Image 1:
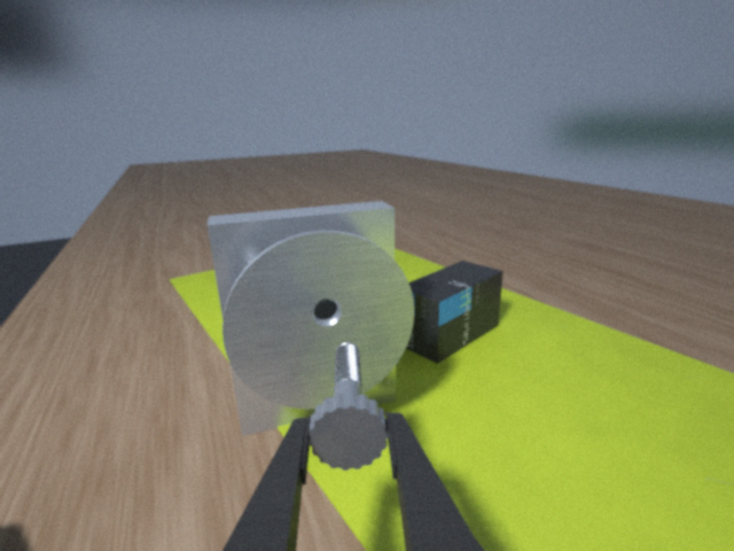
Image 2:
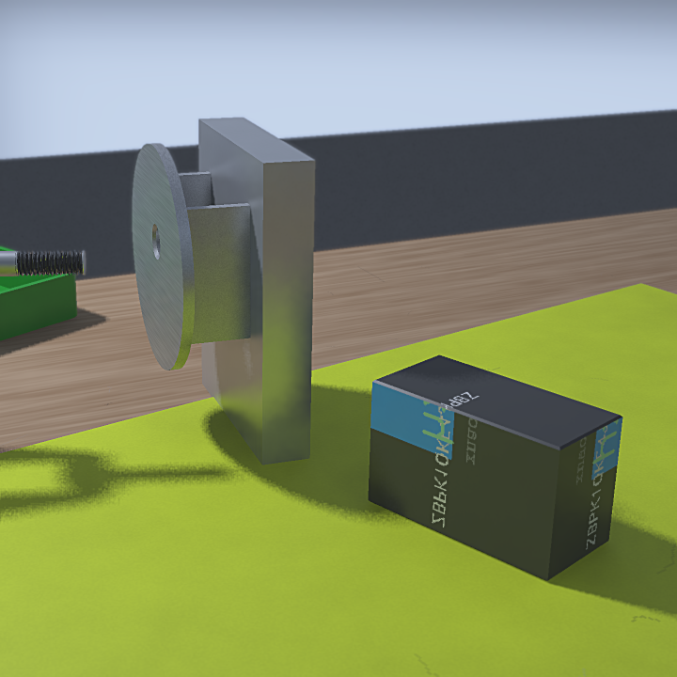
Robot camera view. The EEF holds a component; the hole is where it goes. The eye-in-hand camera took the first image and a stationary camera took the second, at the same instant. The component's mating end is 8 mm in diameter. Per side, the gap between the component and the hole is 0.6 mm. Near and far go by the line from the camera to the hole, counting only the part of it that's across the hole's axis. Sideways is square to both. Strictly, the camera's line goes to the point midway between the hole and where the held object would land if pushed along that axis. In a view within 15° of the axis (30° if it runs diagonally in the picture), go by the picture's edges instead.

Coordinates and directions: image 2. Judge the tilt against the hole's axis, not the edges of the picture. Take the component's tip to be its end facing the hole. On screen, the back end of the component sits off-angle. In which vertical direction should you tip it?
Down

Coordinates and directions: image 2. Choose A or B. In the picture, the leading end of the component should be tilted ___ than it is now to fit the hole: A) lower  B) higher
B

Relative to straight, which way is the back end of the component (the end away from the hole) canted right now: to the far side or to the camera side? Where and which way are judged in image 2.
Far side

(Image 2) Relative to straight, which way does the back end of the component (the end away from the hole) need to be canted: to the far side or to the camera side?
Camera side
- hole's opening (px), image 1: [327, 312]
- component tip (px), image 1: [347, 352]
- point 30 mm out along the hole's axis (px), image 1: [347, 352]
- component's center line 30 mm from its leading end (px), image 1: [348, 412]
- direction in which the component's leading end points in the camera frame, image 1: [-0.05, -0.35, 0.93]
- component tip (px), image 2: [84, 262]
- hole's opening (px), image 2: [156, 241]
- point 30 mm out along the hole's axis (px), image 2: [59, 248]
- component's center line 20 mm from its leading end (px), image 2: [18, 263]
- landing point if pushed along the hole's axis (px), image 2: [157, 256]
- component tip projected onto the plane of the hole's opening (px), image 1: [332, 322]

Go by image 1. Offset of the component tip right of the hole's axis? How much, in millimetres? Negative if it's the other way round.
0
